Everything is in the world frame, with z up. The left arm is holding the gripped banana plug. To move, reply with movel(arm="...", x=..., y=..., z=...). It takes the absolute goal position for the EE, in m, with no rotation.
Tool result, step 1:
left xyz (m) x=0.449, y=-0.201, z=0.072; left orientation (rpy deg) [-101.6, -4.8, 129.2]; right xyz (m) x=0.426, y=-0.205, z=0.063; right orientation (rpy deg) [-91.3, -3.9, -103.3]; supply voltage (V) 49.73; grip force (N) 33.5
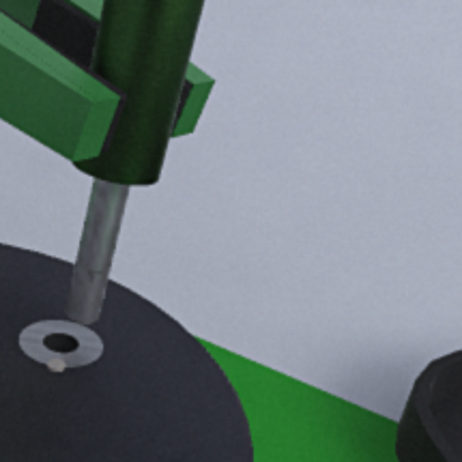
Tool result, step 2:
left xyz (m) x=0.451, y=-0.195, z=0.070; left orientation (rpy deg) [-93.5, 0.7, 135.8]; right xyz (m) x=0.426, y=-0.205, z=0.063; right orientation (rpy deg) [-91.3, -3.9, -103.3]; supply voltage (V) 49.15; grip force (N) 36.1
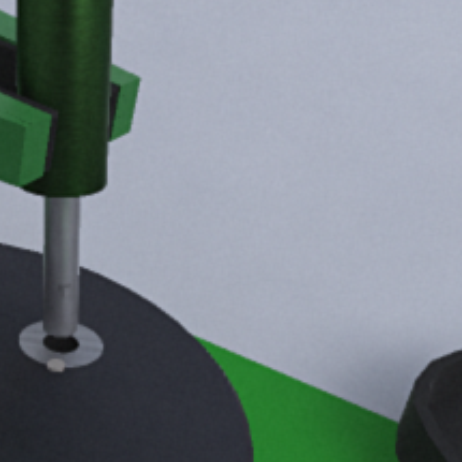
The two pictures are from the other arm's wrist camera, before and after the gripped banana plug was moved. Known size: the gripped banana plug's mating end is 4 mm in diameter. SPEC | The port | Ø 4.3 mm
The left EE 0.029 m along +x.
movel(arm="left", x=0.480, y=-0.195, z=0.070)

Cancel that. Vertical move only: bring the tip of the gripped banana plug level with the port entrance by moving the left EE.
movel(arm="left", x=0.451, y=-0.195, z=0.069)

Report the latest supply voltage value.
49.15 V
